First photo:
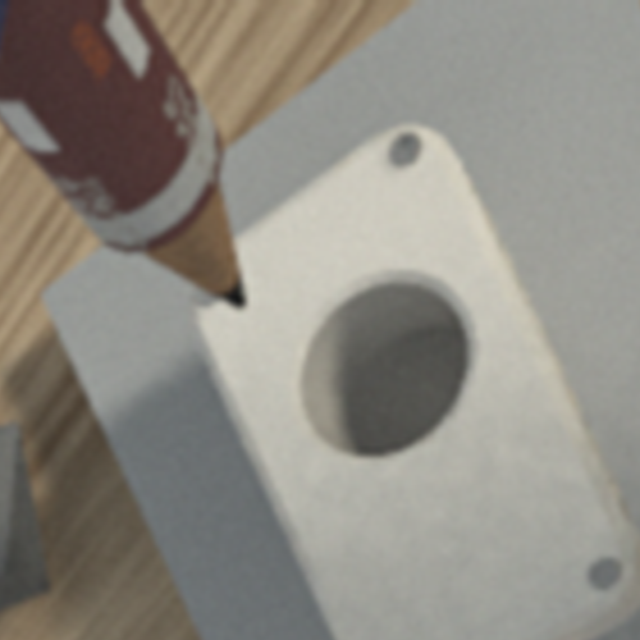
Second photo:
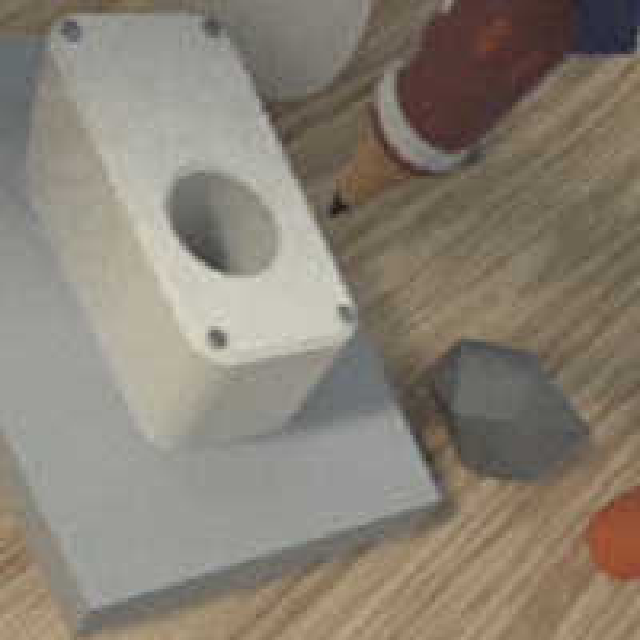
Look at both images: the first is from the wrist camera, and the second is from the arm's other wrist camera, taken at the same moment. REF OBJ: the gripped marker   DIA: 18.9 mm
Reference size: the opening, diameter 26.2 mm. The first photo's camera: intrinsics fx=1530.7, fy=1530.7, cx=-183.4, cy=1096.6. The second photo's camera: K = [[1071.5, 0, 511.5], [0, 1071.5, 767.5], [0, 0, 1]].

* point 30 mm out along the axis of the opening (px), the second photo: (269, 131)
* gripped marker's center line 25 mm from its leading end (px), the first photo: (188, 229)

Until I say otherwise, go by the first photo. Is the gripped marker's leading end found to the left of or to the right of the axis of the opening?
left
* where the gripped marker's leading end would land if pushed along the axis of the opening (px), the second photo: (296, 272)
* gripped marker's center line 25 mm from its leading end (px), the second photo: (381, 161)
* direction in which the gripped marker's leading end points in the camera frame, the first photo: [0.53, -0.03, 0.85]
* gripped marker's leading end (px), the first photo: (241, 303)

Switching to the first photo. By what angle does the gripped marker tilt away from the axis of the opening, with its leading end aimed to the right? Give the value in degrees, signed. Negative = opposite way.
2

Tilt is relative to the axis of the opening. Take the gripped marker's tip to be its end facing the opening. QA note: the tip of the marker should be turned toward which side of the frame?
Left
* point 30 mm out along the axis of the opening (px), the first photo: (339, 335)
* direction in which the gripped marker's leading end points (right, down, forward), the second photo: [-0.53, -0.02, 0.85]
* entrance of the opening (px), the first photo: (380, 369)

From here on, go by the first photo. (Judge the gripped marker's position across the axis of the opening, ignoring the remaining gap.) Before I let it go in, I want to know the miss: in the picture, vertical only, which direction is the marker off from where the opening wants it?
Up

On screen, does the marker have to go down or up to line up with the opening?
Down
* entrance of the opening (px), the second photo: (227, 220)
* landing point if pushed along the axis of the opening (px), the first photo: (279, 330)

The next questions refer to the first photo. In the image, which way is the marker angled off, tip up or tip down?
Tip down

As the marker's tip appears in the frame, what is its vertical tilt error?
Tip tilted down
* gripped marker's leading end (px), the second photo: (332, 213)
